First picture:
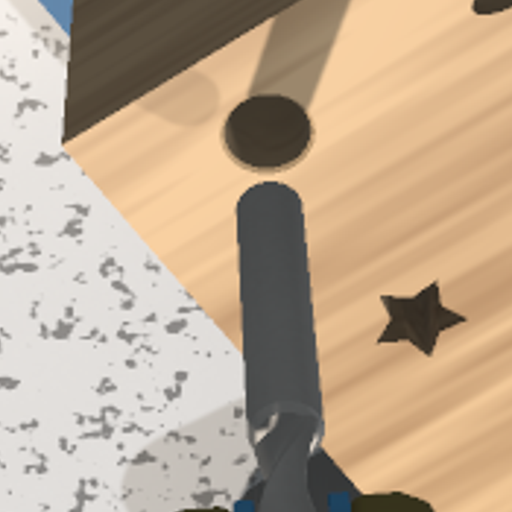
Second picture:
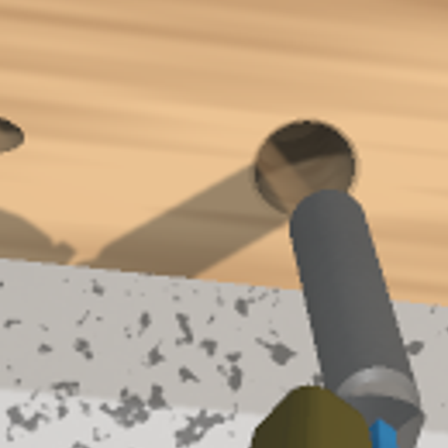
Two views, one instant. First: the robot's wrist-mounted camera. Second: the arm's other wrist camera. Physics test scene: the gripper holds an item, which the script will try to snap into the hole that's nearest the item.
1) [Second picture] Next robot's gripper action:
It's lined up and straight, so guide it straight in.
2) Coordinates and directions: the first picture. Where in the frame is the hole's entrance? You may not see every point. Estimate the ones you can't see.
(267,133)
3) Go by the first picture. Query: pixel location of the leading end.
(269,205)
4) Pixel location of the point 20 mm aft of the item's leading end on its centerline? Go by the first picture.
(280,356)
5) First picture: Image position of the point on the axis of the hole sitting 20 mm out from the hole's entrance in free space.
(278,269)
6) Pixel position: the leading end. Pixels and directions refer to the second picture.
(327,223)
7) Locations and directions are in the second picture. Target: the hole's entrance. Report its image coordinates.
(305,171)
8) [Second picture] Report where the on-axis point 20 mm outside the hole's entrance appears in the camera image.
(333,282)
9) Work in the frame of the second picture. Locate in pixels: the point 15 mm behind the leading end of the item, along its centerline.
(350,313)
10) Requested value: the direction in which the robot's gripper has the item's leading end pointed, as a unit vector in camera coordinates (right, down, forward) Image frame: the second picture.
[-0.13, -0.17, 0.98]
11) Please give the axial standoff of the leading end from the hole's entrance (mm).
10.3
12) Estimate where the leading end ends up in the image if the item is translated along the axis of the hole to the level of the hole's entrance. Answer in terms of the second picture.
(312,168)
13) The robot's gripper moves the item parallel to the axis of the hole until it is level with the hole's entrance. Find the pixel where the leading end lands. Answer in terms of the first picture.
(264,139)
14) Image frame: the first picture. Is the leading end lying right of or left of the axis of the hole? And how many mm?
0.4 mm left
